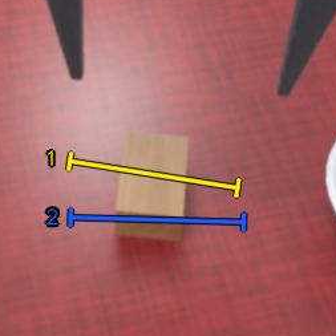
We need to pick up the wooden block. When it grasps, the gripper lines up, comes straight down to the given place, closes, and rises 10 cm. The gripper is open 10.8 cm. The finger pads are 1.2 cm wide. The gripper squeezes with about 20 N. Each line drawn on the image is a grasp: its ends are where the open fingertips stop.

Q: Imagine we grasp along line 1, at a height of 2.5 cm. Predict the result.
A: It's held firmly, and lifts cleanly.
